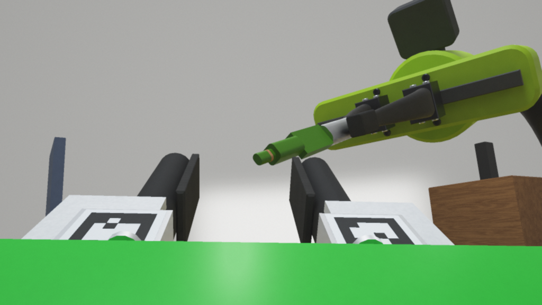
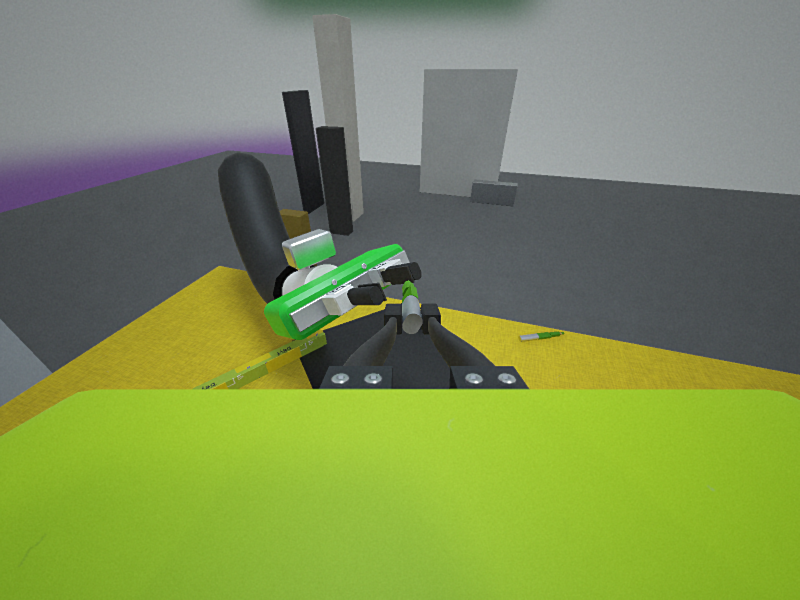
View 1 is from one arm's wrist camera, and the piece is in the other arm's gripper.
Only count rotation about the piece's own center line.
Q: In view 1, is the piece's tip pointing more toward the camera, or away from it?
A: Toward

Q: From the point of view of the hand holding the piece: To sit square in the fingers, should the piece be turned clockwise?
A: No

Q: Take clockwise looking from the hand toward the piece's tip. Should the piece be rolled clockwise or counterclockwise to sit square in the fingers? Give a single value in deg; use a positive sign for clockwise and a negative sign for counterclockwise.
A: -29
